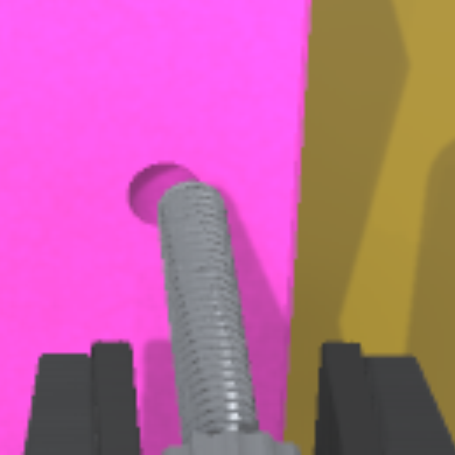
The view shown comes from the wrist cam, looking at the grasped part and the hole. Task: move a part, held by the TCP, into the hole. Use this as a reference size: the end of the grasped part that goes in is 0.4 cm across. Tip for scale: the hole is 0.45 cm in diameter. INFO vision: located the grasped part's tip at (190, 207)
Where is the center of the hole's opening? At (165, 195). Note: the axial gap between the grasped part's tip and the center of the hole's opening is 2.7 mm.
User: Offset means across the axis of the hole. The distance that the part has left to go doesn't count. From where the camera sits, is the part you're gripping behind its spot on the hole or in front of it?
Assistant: In front
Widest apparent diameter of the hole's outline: 77 px
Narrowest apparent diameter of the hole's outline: 64 px
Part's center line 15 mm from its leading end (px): (214, 387)
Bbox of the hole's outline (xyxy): [127, 163, 203, 227]
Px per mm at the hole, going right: 17.3
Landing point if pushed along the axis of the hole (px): (187, 179)
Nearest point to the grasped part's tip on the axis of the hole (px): (168, 224)
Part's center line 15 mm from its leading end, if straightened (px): (211, 387)
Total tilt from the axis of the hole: 1°
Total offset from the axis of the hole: 1.7 mm
